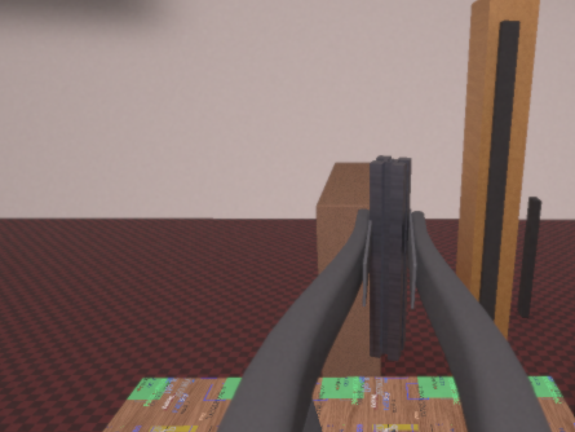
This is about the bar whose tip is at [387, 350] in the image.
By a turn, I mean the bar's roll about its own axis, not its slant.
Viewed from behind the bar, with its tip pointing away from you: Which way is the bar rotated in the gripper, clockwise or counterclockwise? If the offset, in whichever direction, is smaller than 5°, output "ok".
Clockwise
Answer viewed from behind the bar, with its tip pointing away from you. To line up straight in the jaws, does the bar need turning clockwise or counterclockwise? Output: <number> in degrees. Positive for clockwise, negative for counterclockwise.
-15
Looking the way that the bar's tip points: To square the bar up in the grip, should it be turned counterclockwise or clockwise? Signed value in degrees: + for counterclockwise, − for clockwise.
15
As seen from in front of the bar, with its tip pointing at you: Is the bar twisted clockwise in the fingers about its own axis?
No
